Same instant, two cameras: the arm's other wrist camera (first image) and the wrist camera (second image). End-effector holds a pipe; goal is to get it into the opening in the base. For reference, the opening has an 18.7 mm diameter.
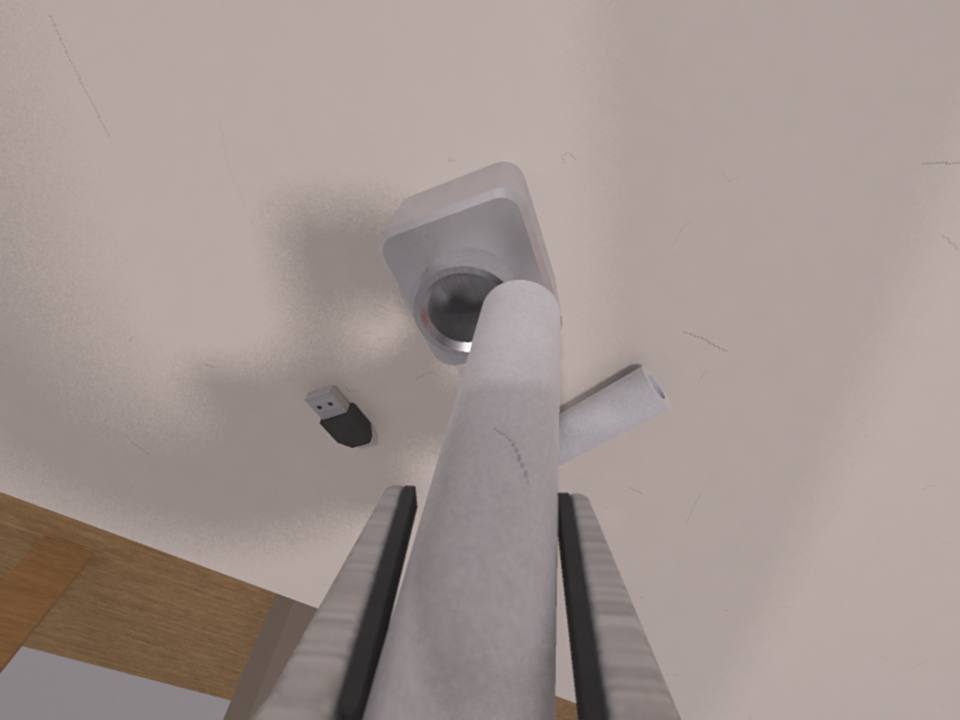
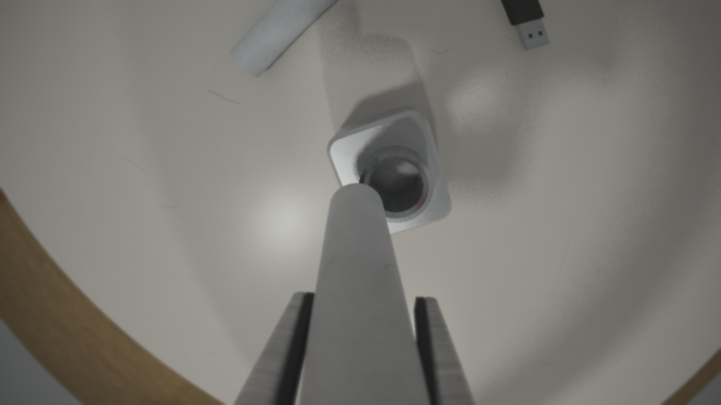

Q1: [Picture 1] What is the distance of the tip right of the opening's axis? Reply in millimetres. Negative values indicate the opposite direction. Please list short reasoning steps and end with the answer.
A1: Tip at (520, 315), opening at (465, 314)
Gap along the axis ≈ 7.3 mm
Pushed straight in, it lands at (520, 298)
Its miss has a component of 53.2 px right
Scale that way ≈ 4.26 px/mm
Offset = 53.2 / 4.26 = 12.5 mm
Final answer: 12.5

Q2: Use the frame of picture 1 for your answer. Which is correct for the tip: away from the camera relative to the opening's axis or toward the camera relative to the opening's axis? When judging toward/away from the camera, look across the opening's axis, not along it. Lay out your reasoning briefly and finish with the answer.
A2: Picture 1: tip at (520, 315), opening at (465, 314)
Picture 2: tip at (356, 208), opening at (396, 188)
Let g be the gap along the axis, d the offset away from picture 1's camera, and s the offset to the right in picture 1
s ≈ 12.5 mm
In picture 1 it looks -1.9 mm out along the axis: 0.53 g + 0.84 d - 0.1 s = -1.9
In picture 2 it looks 4.7 mm out along the axis: 0.33 g - 0.92 d - 0.21 s = 4.7
Solving: g = 7.3 mm, d = -5.4 mm
Final answer: Toward

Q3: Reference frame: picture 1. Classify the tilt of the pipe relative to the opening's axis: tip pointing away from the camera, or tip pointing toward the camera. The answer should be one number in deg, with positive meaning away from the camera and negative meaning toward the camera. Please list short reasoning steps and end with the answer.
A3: If it were straight, the pipe would be seen about 32° from end-on
It's seen about 32° from end-on
Its tail end leans 32 - 32 = 0°
Final answer: 0

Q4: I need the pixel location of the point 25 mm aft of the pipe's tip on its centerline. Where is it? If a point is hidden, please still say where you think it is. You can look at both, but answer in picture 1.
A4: (509, 392)

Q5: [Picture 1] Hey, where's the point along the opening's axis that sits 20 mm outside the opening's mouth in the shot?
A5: (456, 367)

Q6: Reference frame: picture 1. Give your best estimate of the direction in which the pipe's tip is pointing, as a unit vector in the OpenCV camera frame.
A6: [0.15, -0.61, 0.78]

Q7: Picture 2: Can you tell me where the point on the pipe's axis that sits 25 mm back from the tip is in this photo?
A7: (357, 247)

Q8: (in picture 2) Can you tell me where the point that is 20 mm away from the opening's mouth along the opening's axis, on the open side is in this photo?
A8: (399, 212)

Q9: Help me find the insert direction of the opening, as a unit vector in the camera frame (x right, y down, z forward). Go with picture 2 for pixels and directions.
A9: [0.06, -0.37, 0.93]

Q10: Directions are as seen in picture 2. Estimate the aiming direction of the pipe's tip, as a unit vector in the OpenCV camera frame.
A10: [-0.03, -0.36, 0.93]

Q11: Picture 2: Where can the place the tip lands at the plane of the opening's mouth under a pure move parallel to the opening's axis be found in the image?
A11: (357, 200)
